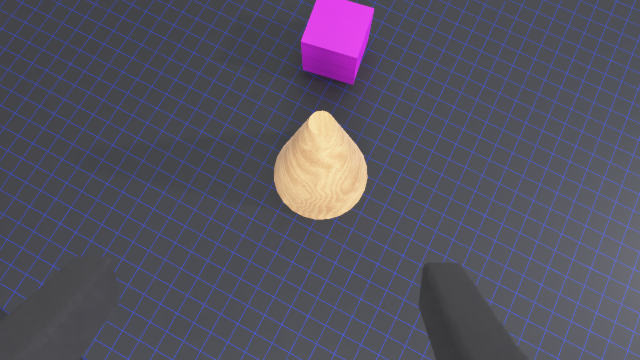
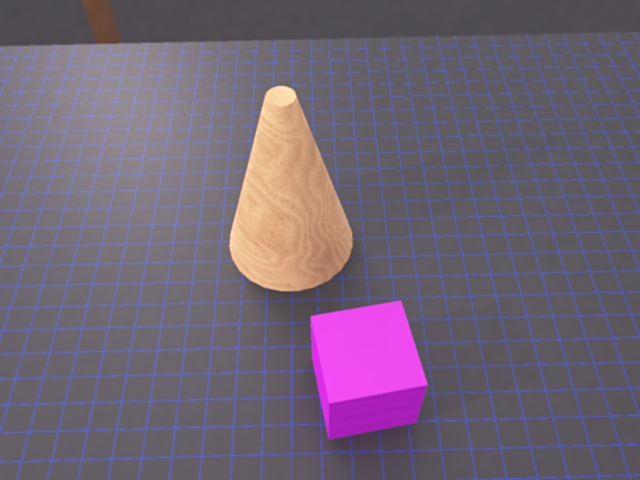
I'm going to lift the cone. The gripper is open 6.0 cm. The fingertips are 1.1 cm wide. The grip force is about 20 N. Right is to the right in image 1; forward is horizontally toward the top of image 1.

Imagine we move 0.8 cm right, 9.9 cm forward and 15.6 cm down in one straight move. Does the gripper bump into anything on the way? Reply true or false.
false

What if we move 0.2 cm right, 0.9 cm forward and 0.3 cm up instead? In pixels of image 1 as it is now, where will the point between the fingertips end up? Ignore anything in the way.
(280, 237)
